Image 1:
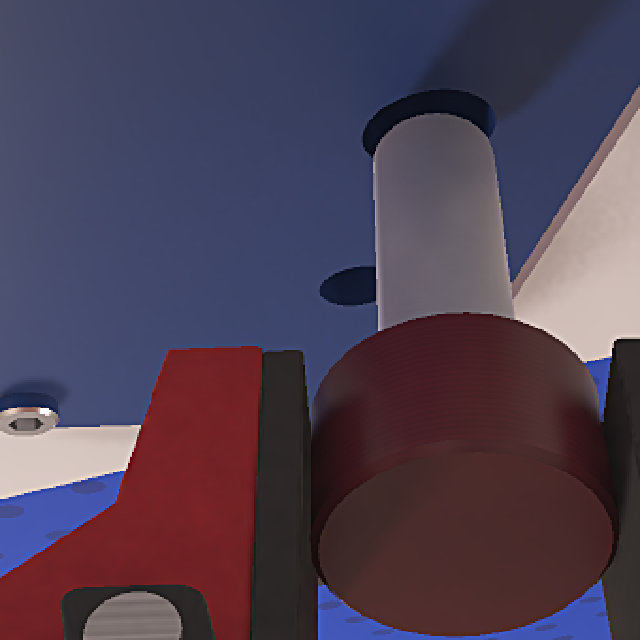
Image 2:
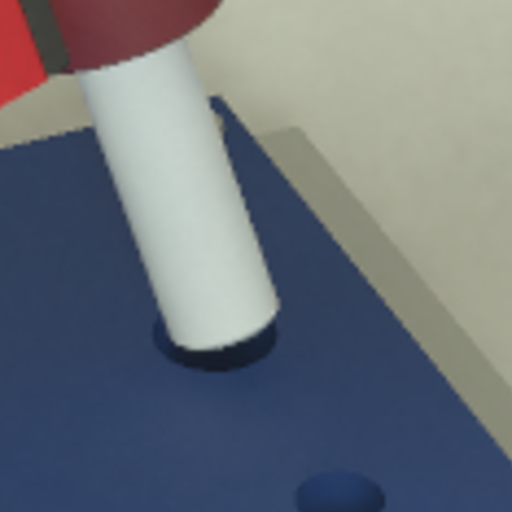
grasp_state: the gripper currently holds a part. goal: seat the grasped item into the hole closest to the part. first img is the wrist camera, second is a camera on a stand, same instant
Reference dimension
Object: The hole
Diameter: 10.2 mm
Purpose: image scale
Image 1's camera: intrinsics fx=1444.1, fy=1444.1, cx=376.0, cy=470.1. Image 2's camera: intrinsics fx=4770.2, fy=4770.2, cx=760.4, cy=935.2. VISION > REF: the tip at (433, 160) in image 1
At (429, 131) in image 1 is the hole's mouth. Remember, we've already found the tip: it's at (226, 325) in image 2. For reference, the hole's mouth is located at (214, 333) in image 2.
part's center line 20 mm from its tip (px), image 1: (448, 341)
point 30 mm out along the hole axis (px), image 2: (211, 20)
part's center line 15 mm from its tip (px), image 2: (167, 159)
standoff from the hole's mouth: 2 mm
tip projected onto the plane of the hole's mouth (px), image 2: (226, 341)
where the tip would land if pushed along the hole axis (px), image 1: (429, 142)

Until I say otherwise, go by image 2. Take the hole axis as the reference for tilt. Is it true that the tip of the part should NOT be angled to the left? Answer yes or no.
no

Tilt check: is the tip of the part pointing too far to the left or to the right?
right

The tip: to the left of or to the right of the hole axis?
right

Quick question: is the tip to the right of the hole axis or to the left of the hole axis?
right

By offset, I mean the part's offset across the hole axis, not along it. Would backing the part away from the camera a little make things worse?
No

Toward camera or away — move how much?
1 mm away from the camera.

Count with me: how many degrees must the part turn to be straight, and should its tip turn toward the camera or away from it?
13 degrees, away from the camera.

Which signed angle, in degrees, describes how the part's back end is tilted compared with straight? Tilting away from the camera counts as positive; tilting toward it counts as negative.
+13°
